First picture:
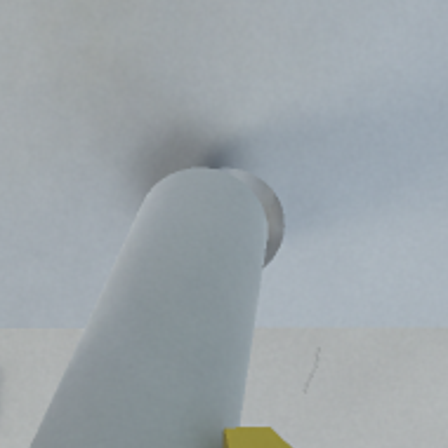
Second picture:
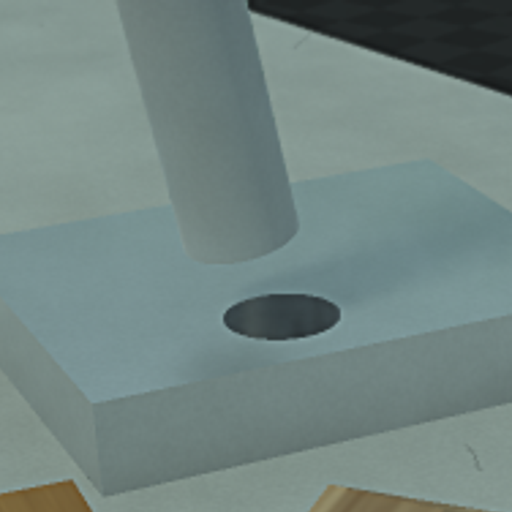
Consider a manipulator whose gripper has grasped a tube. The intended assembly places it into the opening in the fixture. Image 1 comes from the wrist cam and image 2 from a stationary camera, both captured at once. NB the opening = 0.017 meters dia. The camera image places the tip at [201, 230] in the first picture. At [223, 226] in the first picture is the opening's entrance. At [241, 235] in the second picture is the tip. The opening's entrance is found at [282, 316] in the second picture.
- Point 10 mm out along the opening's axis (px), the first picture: [231, 251]
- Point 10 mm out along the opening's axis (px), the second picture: [278, 250]
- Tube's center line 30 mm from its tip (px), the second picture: [189, 32]
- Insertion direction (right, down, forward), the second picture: [0.01, 0.85, 0.53]
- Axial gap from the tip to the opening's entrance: 11.8 mm
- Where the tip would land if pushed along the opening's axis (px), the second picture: [246, 313]
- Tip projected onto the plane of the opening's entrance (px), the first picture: [194, 202]

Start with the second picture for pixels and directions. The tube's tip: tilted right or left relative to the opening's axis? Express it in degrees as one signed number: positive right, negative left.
+10

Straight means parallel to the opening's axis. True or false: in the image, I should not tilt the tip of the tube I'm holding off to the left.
False

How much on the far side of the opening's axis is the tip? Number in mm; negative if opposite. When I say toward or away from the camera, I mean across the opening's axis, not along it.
+1.8

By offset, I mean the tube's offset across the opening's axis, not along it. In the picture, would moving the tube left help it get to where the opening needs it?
No

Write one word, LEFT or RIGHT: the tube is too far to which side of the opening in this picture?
LEFT

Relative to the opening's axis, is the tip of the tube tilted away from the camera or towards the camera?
Away

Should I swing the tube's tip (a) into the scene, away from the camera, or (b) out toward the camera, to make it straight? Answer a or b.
b
